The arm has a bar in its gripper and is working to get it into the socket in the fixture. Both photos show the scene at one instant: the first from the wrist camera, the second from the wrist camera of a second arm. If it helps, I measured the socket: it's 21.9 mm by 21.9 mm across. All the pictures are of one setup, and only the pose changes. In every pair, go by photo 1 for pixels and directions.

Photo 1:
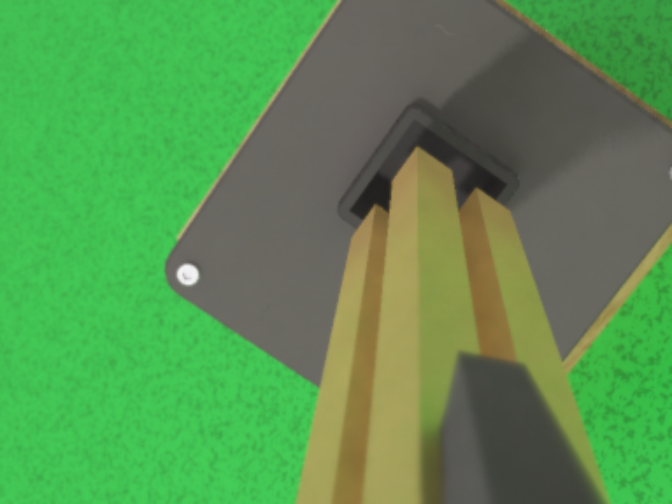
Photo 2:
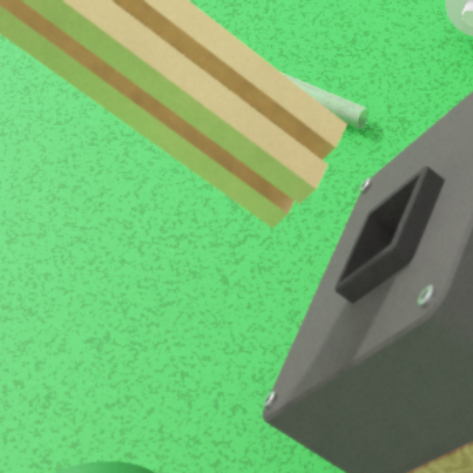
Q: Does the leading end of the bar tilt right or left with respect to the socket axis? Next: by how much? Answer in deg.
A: 0.0 degrees
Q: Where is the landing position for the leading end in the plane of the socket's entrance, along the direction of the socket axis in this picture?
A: (429, 199)

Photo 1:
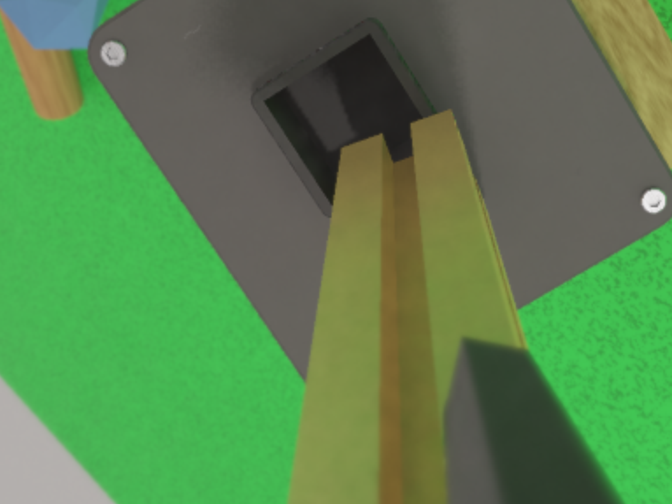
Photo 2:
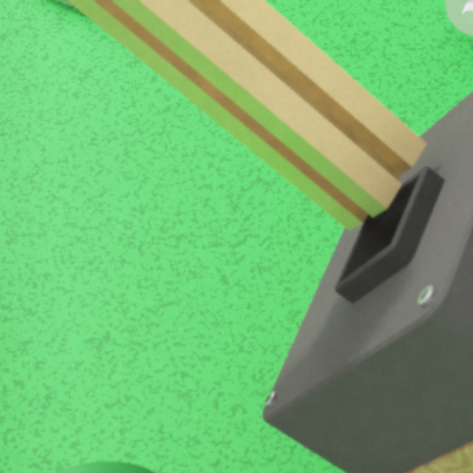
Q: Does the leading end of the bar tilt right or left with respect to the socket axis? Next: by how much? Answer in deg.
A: 1.5 degrees left
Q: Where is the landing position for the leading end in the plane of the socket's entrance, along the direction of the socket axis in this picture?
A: (415, 180)
